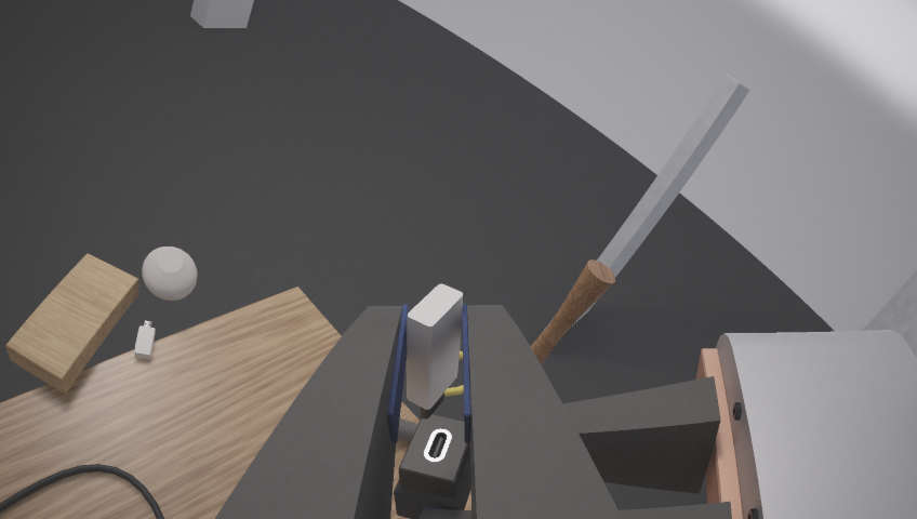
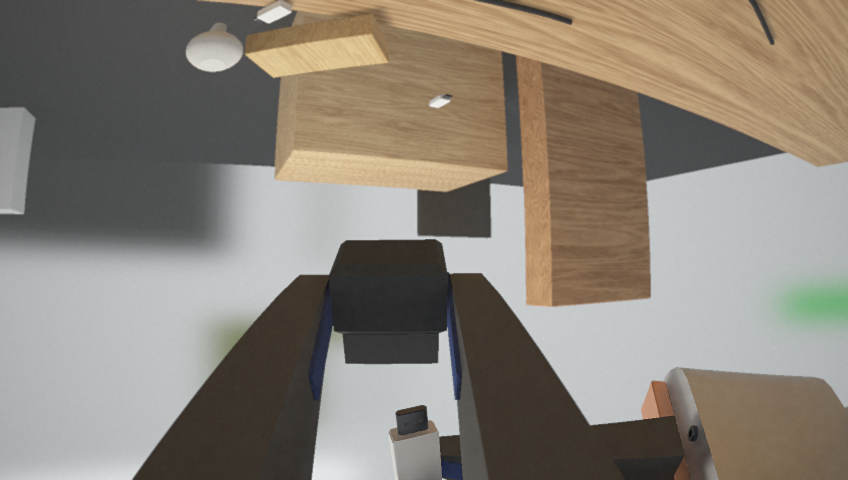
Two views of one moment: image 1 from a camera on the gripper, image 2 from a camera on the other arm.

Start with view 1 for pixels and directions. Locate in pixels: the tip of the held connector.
(431, 407)

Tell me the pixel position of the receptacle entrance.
(437, 445)

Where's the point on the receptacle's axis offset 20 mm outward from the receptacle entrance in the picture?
(437, 393)

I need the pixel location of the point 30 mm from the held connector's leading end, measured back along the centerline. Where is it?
(435, 310)

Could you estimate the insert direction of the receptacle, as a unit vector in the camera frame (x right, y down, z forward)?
[-0.02, 0.86, 0.52]

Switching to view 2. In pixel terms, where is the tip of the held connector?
(411, 409)

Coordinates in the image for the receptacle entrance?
(392, 347)

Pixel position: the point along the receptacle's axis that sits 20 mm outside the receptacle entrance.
(395, 412)

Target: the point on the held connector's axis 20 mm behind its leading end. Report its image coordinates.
(417, 465)

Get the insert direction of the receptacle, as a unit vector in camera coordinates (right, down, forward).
[0.00, -0.94, -0.34]

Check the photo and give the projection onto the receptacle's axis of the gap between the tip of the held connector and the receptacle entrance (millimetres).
19.2 mm

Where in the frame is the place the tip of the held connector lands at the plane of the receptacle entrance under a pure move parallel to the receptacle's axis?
(409, 347)

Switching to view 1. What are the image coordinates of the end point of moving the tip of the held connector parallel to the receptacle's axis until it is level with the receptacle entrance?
(433, 456)

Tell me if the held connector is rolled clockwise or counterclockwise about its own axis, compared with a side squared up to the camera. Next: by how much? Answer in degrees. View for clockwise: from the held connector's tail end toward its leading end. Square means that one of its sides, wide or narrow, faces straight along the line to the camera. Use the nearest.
Clockwise, 31°

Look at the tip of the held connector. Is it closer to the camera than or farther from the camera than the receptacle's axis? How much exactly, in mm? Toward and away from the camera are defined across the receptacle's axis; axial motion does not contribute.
Closer, 3.8 mm

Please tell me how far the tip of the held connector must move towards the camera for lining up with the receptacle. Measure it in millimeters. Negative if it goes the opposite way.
-3.8

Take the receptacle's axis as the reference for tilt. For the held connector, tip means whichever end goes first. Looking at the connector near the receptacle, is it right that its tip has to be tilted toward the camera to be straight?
Yes

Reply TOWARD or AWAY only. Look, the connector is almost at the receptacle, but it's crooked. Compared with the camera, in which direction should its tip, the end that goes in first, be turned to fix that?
TOWARD

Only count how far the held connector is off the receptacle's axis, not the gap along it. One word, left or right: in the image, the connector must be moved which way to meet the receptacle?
right

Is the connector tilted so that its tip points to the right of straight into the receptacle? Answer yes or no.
no

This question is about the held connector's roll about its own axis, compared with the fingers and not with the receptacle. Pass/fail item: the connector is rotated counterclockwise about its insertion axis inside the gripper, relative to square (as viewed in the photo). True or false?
False

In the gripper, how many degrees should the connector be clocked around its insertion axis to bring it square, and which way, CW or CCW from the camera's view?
31° CCW

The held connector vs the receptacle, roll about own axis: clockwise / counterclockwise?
Clockwise
